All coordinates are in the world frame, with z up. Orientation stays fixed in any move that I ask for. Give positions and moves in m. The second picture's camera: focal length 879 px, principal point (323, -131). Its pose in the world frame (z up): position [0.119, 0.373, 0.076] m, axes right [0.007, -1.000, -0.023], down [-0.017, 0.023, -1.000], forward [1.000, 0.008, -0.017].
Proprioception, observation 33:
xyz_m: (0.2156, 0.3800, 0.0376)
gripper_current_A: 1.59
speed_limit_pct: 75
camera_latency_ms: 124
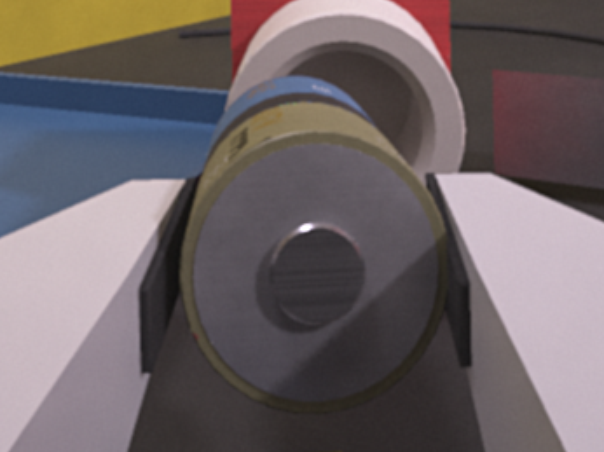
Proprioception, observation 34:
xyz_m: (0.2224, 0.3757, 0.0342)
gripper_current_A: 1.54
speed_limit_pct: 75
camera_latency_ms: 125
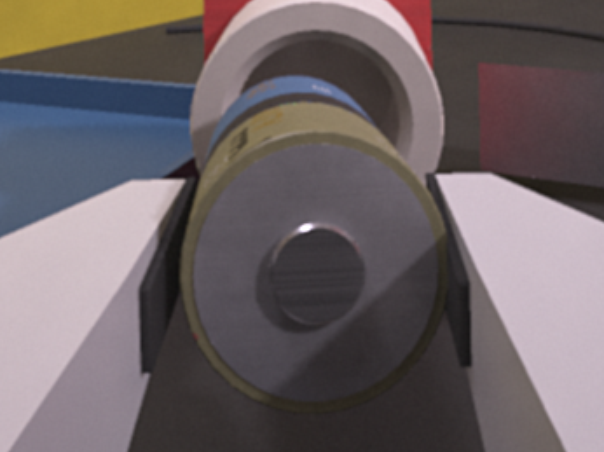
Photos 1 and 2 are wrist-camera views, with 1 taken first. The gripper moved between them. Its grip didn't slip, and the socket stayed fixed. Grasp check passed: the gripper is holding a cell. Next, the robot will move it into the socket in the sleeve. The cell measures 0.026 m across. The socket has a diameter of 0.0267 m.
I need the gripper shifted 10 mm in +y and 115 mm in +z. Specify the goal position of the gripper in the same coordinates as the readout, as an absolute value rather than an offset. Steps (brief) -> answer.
Now at (0.2224, 0.3757, 0.0342)
Move by (0.0000, 0.0100, 0.1150)
x: 0.2224 + 0.0000 = 0.2224
y: 0.3757 + 0.0100 = 0.3857
z: 0.0342 + 0.1150 = 0.1492
So: (0.2224, 0.3857, 0.1492)

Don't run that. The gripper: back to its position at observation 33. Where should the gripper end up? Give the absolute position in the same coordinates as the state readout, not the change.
(0.2156, 0.3800, 0.0376)
